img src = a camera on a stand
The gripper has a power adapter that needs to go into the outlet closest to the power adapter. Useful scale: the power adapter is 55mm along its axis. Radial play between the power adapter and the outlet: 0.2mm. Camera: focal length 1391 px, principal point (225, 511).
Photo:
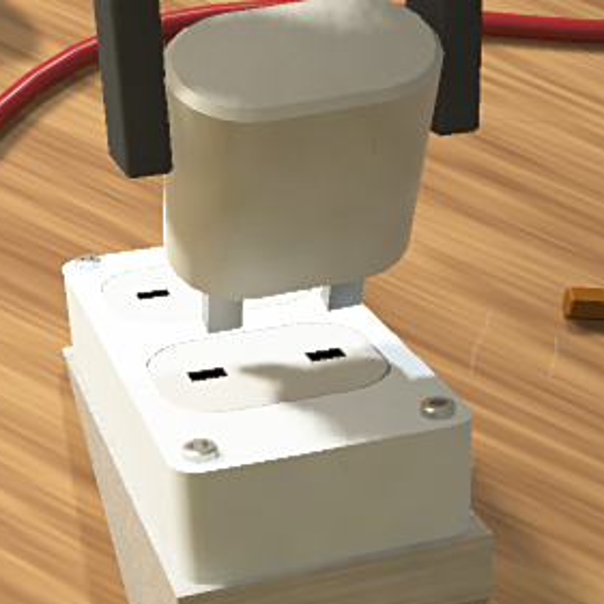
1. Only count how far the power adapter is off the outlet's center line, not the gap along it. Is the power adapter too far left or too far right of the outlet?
right
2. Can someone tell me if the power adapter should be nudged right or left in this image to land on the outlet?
It should be nudged left.
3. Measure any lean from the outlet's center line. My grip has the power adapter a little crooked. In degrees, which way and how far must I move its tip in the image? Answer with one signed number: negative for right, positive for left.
-5.0°
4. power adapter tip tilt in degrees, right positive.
-5.0
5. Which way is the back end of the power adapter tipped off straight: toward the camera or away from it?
The back end is tipped toward the camera.
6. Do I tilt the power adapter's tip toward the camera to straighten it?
Yes.
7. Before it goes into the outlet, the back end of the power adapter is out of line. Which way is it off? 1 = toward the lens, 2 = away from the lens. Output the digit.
1
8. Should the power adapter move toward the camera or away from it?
toward
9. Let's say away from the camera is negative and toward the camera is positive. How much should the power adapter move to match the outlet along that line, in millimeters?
+3 mm
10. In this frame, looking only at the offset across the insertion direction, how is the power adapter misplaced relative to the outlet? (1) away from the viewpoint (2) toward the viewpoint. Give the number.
1
